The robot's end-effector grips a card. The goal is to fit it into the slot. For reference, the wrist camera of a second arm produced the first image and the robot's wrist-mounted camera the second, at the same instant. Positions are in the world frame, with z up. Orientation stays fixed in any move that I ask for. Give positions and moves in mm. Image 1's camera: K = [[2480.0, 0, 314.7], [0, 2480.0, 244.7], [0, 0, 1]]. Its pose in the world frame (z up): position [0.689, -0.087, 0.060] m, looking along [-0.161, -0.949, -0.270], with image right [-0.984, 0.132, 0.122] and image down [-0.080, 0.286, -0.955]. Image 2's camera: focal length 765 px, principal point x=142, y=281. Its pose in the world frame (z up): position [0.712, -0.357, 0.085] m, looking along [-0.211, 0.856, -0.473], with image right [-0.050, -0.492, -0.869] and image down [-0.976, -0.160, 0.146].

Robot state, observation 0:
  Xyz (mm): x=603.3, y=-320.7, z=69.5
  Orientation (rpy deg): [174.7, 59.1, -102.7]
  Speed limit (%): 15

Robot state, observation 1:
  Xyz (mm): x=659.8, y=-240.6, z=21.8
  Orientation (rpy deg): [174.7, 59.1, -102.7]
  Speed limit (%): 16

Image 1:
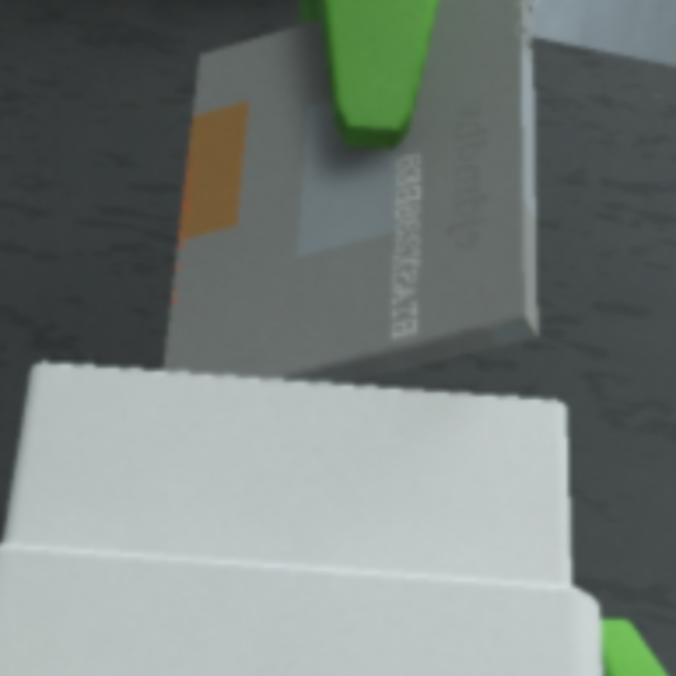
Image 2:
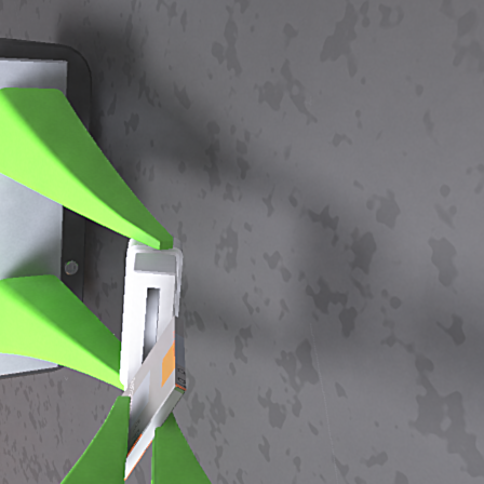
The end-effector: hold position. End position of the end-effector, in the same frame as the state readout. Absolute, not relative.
x=659.8, y=-240.6, z=21.8
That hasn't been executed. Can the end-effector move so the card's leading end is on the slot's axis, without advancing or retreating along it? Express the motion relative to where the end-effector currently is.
x=2.7, y=-0.4, z=-0.2
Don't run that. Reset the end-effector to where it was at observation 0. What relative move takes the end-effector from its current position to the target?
x=-56.5, y=-80.1, z=47.7
